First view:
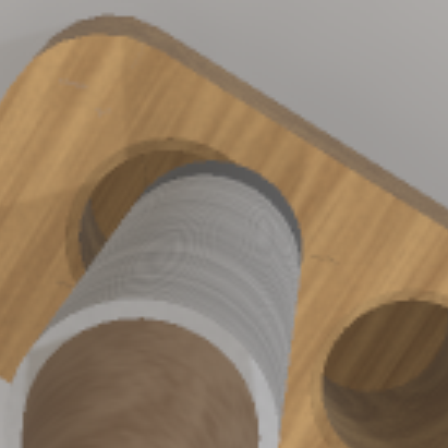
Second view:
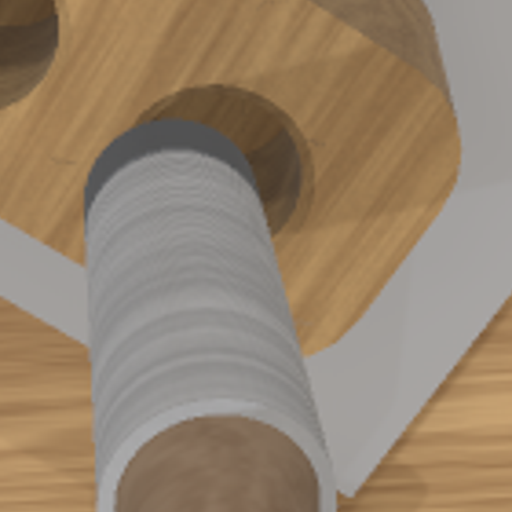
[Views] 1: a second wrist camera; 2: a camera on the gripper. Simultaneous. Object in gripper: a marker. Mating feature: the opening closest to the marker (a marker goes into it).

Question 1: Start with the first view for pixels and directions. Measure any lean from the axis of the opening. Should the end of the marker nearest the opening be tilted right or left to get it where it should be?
left
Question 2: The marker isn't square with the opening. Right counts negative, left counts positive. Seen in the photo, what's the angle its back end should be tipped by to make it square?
-6°
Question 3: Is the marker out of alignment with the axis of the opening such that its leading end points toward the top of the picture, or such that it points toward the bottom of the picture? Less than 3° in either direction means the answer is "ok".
ok
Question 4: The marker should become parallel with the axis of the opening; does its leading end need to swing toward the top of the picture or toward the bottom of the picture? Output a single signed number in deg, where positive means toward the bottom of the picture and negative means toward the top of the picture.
0
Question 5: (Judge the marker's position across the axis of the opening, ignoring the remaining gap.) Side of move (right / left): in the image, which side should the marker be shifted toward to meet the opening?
Left
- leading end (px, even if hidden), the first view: (212,248)
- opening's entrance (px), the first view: (168,241)
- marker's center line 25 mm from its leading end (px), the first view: (191,303)
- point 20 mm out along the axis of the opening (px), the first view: (169,280)
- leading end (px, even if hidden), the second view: (170,199)
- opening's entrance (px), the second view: (214,181)
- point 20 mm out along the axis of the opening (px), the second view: (208,255)
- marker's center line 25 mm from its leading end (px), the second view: (185,297)
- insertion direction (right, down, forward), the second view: [0.03, -0.47, 0.88]
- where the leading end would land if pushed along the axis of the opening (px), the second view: (172,181)
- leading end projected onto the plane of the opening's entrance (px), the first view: (211,239)
